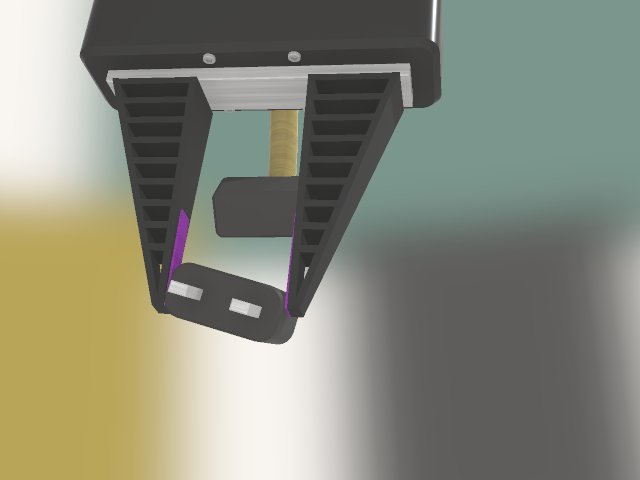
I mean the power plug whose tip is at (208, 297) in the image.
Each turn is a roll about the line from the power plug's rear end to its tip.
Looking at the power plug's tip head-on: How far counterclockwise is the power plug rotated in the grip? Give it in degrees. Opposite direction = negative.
-15

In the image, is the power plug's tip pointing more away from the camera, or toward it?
toward

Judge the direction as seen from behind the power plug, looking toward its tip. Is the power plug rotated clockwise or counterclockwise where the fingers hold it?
counterclockwise

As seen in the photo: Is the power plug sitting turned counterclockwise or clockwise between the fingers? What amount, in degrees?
clockwise, 15°
